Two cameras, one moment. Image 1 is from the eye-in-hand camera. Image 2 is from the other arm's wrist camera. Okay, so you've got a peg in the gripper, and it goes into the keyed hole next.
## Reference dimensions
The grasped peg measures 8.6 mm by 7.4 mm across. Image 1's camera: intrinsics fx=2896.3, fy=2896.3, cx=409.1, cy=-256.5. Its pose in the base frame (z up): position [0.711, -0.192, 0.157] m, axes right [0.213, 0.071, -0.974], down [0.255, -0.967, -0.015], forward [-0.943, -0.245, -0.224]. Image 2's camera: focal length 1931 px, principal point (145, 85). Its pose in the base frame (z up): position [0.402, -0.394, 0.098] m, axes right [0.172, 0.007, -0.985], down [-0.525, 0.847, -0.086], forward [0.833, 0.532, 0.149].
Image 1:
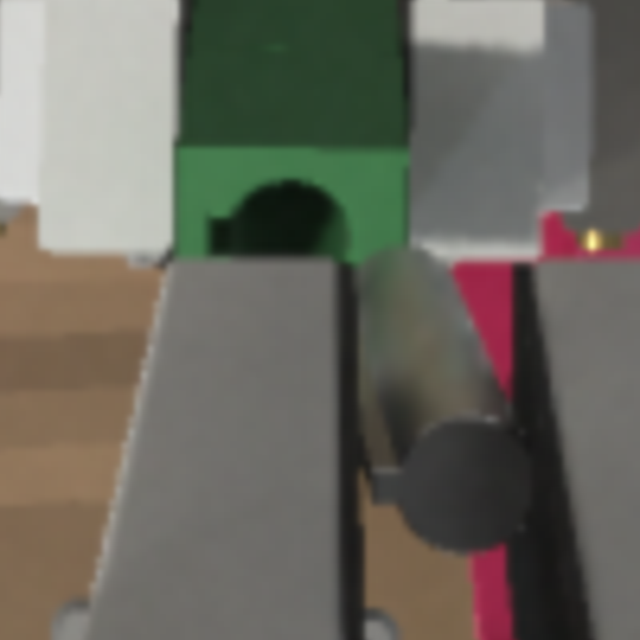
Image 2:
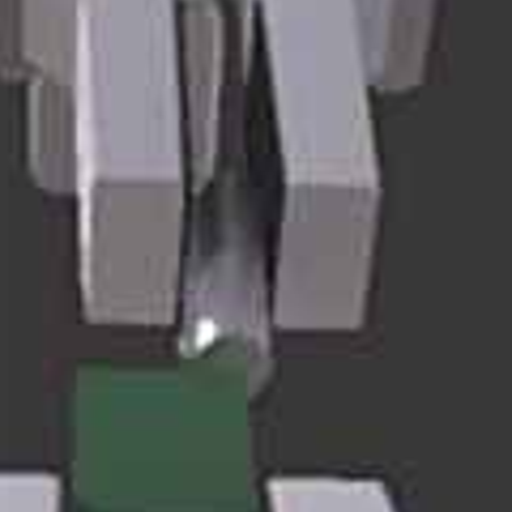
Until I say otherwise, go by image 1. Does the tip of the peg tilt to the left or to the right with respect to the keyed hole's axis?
Left

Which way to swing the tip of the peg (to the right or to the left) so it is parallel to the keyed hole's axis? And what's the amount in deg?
4 degrees right

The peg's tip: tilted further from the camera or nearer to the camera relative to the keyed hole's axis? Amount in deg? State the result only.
11 degrees further

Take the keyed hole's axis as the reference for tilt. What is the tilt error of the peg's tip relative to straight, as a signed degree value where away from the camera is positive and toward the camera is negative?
+11°

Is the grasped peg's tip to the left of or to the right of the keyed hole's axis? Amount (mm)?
7 mm right

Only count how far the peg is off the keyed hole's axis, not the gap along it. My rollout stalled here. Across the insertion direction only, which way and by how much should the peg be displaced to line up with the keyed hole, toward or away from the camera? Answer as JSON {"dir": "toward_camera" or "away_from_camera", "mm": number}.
{"dir": "toward_camera", "mm": 1}
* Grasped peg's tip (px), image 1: (401, 300)
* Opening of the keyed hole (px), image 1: (290, 239)
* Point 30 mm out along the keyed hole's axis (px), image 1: (284, 457)
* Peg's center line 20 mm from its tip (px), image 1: (431, 384)
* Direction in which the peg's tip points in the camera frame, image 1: [-0.09, -0.05, 0.99]
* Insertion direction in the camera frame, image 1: [-0.03, -0.25, 0.97]
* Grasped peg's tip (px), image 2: (232, 366)
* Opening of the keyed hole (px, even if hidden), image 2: (157, 424)
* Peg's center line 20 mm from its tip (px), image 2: (230, 274)
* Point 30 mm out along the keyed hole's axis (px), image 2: (152, 232)
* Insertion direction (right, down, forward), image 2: [0.01, 0.53, -0.85]
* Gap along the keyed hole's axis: 8 mm
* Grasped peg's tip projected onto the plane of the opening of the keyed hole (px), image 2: (236, 419)
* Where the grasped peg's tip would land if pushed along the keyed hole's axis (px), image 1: (398, 251)
